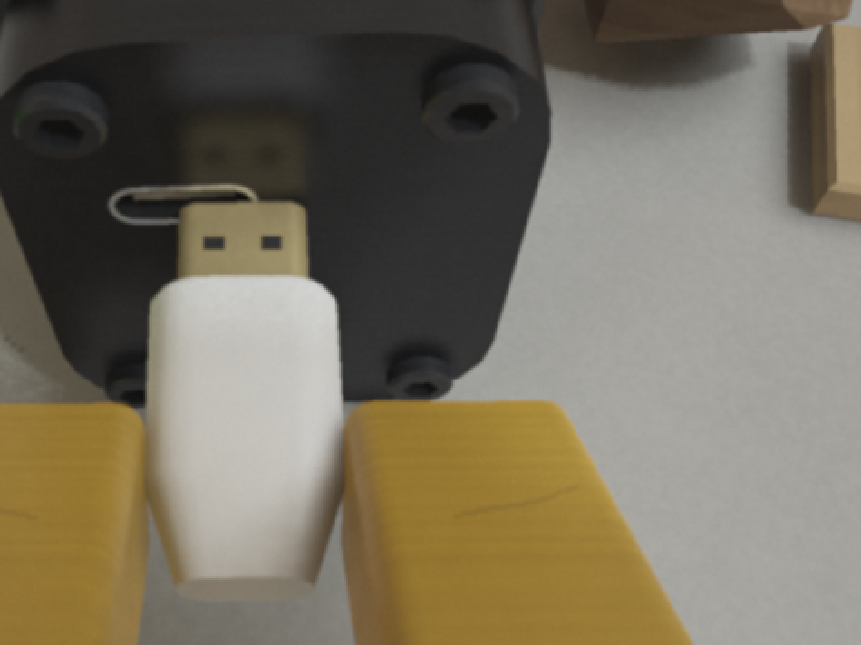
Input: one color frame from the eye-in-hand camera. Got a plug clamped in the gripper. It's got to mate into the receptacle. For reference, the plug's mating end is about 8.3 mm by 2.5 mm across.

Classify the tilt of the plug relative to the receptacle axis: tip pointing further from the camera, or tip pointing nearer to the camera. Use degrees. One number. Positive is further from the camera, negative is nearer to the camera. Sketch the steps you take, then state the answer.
Tip at [242, 211]
20 mm back along its center line: [244, 500]
If it were straight, that would be at [244, 500]
The difference has a component of 0.0 px nearer to the camera
At about 6.39 px/mm, that's 0.0 / 6.39 = 0.0 mm
Its tail end leans asin(0.0 / 20) = 0° that way
Answer: 0
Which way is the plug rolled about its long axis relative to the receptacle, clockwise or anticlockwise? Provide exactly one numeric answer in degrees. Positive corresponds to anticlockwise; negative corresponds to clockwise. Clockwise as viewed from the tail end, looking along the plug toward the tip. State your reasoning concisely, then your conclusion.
Across its tip, its midline runs from [180, 211] to [304, 210]
Matched to the receptacle, that would run from [180, 213] to [304, 209]
So it's rolled about 3° clockwise
Answer: -3
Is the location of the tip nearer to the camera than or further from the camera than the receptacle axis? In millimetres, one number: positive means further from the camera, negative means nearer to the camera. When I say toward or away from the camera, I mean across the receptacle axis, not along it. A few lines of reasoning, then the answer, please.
Tip at [242, 211], receptacle at [183, 204]
Gap along the axis ≈ 0.2 mm
Pushed straight in, it lands at [242, 209]
Its miss has a component of 4.0 px further from the camera
Scale that way ≈ 8.83 px/mm
Offset = 4.0 / 8.83 = 0.5 mm
Answer: 0.5
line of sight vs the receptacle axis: 55 degrees
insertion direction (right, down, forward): [0.00, -0.86, 0.52]
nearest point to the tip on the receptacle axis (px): [183, 206]
